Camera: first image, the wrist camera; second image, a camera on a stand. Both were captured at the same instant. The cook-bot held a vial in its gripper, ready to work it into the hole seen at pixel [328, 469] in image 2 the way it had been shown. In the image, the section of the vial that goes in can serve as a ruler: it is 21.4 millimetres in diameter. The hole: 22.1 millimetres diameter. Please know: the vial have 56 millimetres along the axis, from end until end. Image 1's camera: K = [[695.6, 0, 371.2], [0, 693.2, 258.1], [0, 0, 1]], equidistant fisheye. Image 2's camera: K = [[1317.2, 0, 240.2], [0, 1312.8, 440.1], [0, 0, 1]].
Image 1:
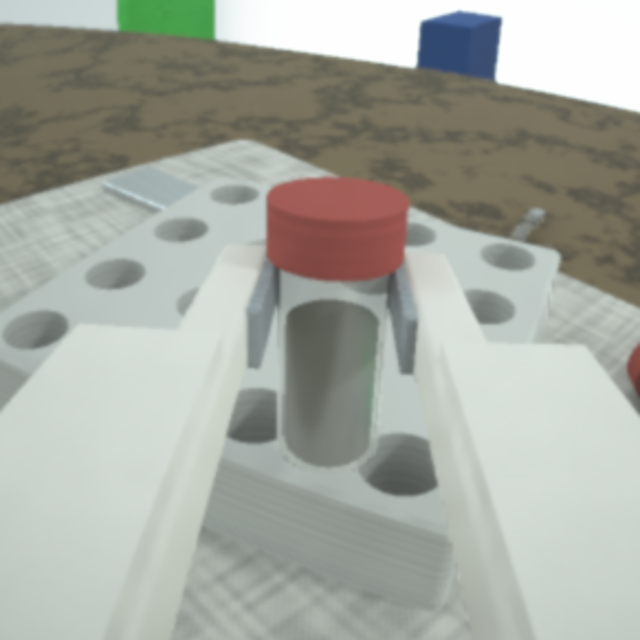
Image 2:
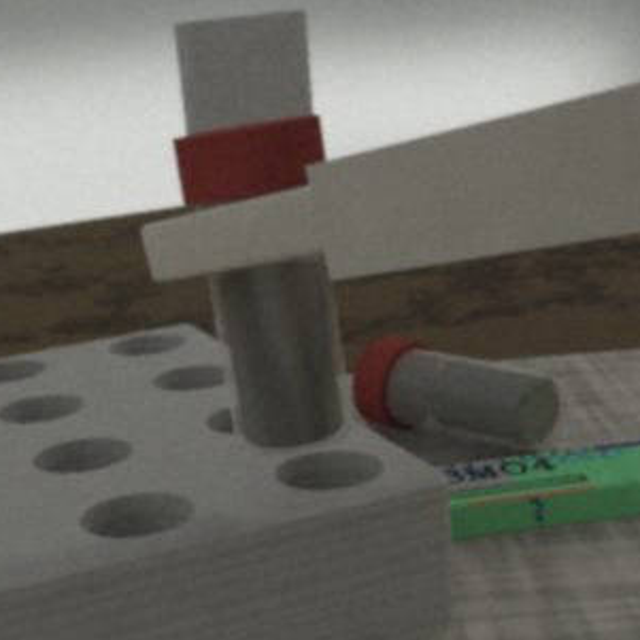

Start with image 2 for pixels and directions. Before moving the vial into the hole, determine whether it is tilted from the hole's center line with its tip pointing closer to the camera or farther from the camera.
Closer

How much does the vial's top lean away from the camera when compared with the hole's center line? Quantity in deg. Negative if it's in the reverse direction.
3.9

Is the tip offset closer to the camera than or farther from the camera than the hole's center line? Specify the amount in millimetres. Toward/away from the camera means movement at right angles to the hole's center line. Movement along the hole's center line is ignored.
Closer, 19 mm

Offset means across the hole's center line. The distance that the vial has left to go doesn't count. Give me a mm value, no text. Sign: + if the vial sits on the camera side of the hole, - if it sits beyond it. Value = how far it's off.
19

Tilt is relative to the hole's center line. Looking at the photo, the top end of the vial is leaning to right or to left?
left

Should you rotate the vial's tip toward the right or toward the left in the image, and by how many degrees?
Toward the left, 3.9°
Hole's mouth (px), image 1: [402, 463]
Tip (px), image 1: [327, 446]
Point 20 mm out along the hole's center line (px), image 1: [410, 400]
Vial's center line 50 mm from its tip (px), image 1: [336, 229]
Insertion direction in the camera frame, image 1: [-0.06, 0.88, 0.47]
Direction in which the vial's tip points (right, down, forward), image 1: [-0.06, 0.92, 0.38]
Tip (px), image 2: [295, 438]
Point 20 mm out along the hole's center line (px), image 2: [321, 374]
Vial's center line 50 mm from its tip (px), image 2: [251, 163]
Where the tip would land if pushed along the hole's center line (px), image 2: [301, 509]
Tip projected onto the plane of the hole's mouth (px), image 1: [325, 489]

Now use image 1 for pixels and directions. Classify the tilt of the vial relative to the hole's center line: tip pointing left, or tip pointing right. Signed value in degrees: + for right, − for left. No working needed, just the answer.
0.3
